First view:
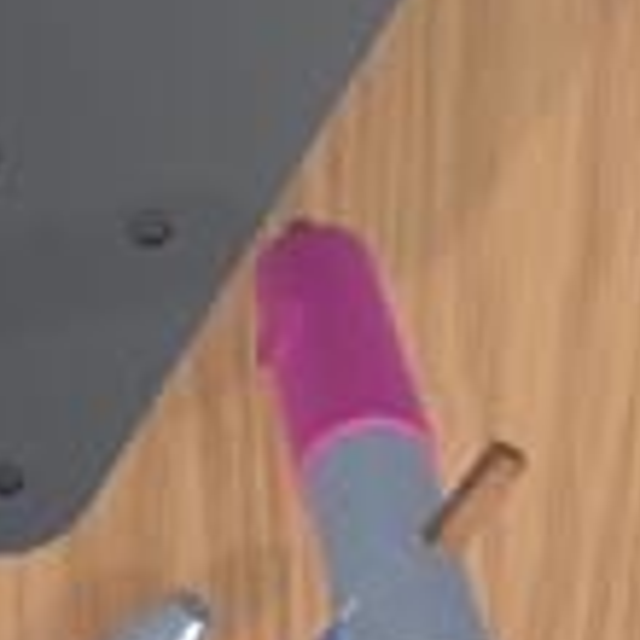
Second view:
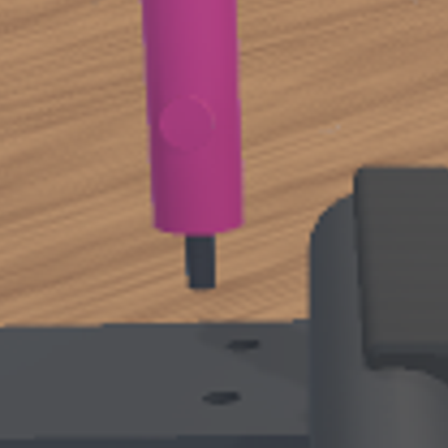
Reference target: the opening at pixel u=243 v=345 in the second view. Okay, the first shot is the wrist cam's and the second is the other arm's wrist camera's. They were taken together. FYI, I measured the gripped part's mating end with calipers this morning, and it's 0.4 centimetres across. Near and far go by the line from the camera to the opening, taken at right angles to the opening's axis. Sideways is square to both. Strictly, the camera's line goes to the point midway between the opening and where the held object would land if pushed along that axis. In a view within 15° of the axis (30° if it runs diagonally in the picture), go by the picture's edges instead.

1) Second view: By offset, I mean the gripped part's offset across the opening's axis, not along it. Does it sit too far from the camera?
Yes.
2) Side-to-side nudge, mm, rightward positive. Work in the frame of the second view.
5.0 mm
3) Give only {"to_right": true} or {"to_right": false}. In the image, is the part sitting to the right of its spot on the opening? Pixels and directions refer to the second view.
{"to_right": false}
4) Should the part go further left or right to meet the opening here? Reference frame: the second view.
right
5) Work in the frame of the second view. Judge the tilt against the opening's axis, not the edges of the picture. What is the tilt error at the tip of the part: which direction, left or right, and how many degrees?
Left, 2°
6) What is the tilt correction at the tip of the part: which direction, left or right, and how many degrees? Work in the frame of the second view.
Right, 2°
